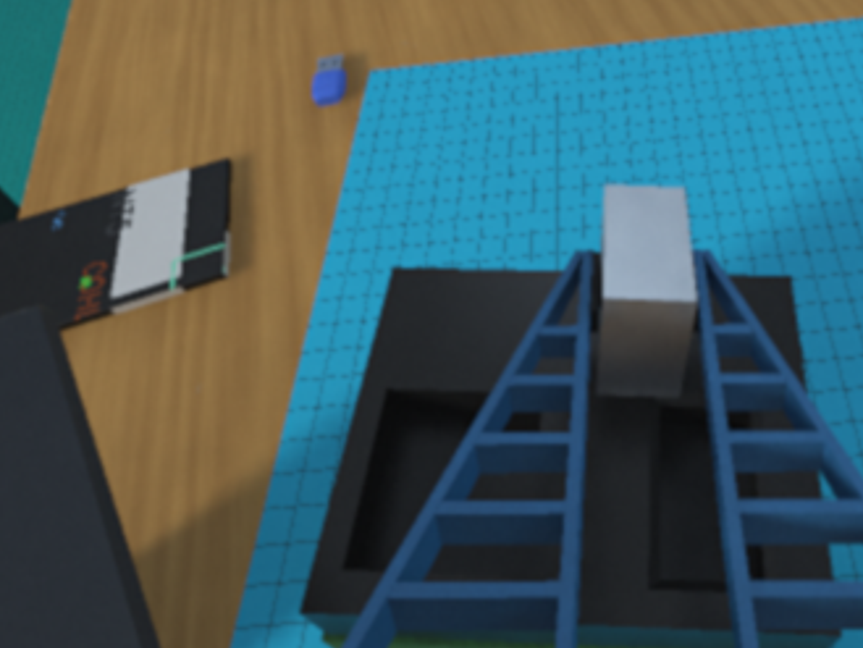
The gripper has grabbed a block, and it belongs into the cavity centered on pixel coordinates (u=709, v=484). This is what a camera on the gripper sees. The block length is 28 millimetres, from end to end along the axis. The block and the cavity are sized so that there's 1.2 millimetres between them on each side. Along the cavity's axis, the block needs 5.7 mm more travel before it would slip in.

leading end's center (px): (636, 334)
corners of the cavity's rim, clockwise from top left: (659, 401), (751, 404), (766, 580), (660, 576)
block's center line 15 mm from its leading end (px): (641, 285)
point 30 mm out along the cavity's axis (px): (722, 418)
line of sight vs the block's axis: 37°
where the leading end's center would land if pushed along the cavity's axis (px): (636, 347)
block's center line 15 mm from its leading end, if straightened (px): (636, 296)
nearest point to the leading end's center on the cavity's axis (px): (711, 473)

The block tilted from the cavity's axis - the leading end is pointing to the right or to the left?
left

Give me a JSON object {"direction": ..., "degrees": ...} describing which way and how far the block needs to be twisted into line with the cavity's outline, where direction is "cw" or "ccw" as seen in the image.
{"direction": "cw", "degrees": 2}

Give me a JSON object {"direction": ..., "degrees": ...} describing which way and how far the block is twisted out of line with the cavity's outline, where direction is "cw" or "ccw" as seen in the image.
{"direction": "ccw", "degrees": 2}

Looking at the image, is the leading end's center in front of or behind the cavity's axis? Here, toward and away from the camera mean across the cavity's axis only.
behind

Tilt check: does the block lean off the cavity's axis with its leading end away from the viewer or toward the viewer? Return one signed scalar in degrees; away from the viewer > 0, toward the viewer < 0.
-10

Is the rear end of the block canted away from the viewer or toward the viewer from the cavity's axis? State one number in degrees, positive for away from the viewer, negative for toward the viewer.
10

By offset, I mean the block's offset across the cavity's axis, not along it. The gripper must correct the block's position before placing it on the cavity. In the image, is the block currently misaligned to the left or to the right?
To the left

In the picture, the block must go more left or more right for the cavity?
More right
